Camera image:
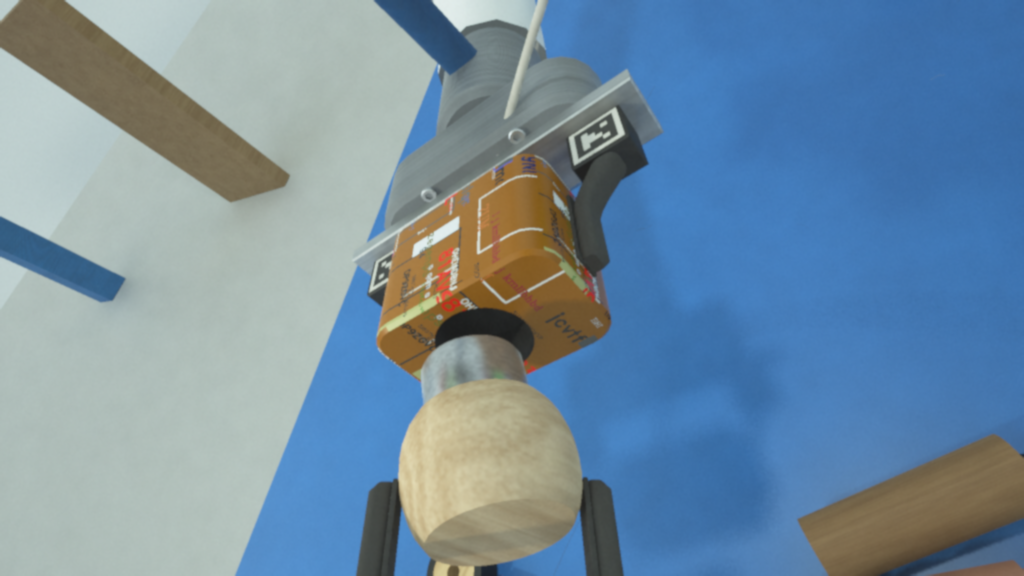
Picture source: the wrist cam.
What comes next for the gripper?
Tilt the grasped piece's rear end 10 deg left and 2 deg toward the camera, pivoting on its tip. Move the grasped piece 2.8 mm right and 3.3 mm away from the camera. Then guide it straight in.
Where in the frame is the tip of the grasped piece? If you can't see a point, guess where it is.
(471, 366)
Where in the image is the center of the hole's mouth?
(484, 343)
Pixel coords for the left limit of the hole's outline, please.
(434, 342)
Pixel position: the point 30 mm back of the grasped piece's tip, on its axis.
(494, 495)
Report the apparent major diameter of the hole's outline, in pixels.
100 px
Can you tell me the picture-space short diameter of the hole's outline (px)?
67 px
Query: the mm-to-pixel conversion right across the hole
4.2
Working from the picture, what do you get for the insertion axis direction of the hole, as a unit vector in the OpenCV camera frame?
[-0.02, -0.68, 0.73]
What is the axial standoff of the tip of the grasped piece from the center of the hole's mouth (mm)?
10.0 mm
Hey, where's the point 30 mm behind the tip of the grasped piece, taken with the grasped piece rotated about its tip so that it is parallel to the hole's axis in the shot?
(467, 494)
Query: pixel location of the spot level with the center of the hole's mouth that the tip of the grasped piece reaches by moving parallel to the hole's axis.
(472, 333)
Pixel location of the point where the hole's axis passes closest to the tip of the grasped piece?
(484, 376)
